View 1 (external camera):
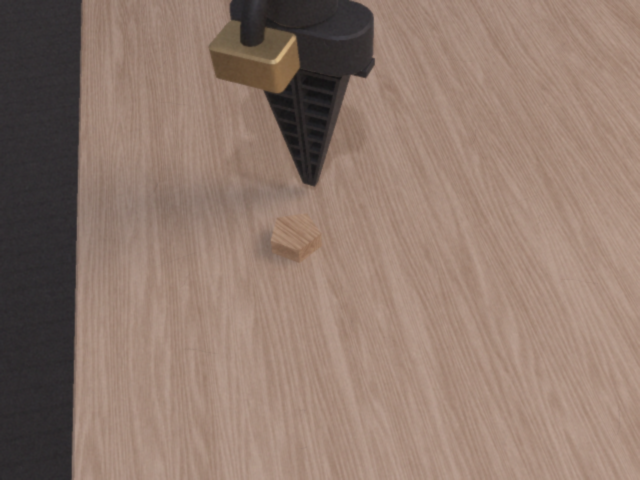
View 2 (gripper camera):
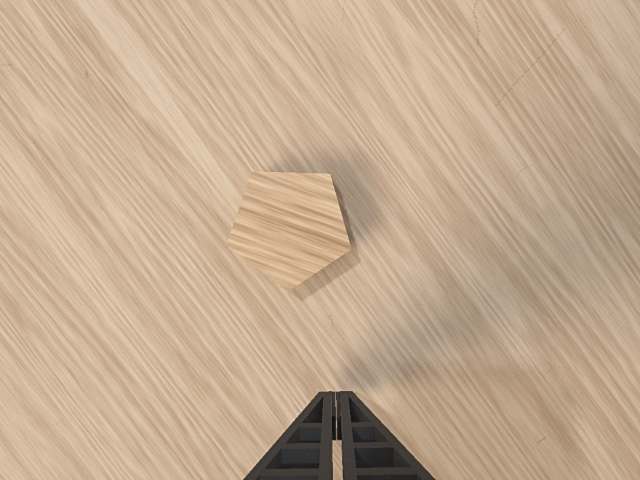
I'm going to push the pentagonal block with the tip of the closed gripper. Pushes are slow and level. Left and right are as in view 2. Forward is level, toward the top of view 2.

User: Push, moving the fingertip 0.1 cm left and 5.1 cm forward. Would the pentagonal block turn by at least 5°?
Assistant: Yes.

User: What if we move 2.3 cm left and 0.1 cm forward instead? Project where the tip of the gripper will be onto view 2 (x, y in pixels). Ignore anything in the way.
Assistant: [260, 398]

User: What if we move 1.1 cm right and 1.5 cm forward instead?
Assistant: [373, 353]
